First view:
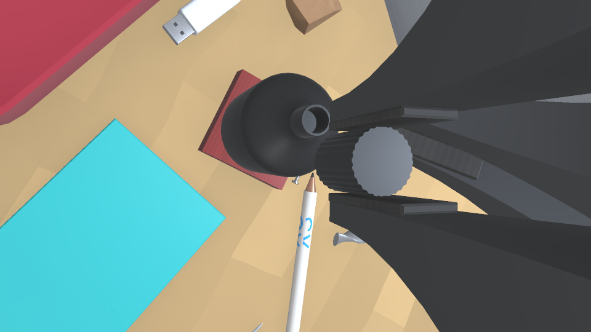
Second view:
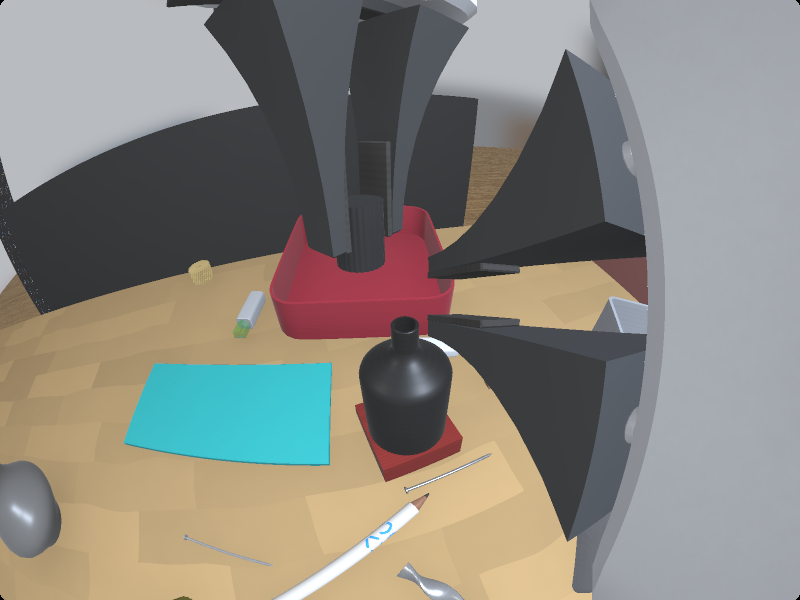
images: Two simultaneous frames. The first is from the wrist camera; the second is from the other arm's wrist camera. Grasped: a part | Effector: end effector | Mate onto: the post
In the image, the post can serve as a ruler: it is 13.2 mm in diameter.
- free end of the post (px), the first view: [316, 120]
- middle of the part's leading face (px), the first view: [341, 162]
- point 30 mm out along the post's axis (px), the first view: [352, 113]
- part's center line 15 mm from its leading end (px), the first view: [365, 161]
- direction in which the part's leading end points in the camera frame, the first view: [-0.34, 0.00, 0.94]
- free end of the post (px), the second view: [404, 324]
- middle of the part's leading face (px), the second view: [361, 261]
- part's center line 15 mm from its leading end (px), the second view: [358, 224]
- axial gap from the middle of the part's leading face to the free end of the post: 36.6 mm
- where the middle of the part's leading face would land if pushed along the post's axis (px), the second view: [368, 335]
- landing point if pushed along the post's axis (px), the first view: [299, 160]

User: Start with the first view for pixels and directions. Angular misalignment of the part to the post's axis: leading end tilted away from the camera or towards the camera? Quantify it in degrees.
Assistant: 0°

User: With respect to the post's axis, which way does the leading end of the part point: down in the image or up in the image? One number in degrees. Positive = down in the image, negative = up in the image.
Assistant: 1

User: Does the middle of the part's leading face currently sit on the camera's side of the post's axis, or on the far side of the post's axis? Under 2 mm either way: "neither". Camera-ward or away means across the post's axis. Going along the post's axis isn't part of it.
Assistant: camera's side

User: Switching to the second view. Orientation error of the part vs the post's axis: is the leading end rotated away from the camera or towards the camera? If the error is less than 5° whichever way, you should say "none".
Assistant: none

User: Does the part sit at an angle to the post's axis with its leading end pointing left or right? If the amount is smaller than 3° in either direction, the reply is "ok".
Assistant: ok
